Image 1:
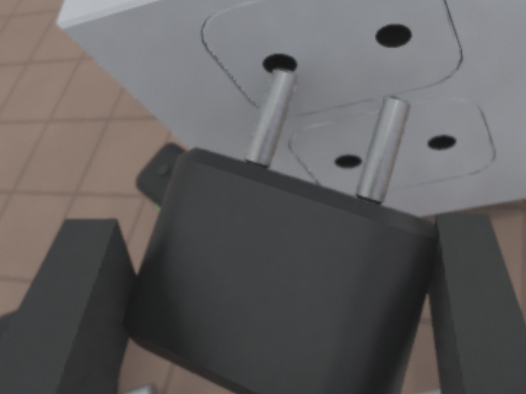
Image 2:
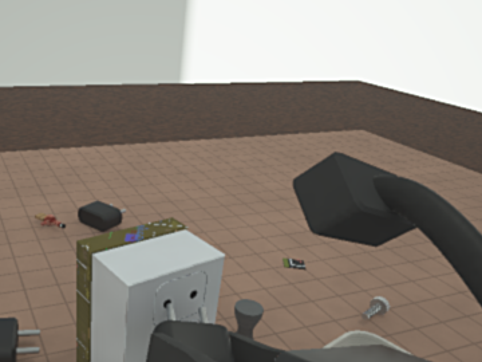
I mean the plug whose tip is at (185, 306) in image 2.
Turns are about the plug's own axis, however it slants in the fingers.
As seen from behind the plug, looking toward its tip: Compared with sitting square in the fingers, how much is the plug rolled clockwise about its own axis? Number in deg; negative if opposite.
-19
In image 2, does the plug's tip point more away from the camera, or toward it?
away
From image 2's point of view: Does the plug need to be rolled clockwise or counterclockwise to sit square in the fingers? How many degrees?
19° clockwise
